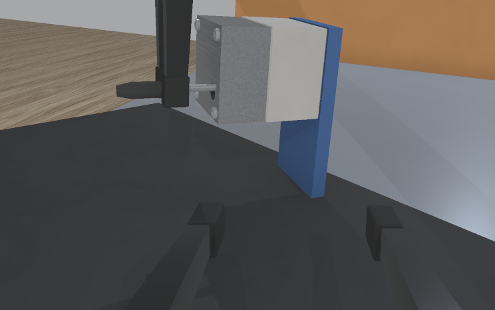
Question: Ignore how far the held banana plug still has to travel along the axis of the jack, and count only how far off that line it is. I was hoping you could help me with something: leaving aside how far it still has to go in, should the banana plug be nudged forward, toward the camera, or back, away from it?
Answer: back
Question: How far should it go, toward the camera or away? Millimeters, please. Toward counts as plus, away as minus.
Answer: -8 mm
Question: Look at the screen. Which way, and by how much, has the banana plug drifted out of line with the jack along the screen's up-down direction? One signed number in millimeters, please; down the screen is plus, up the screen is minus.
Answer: -2 mm
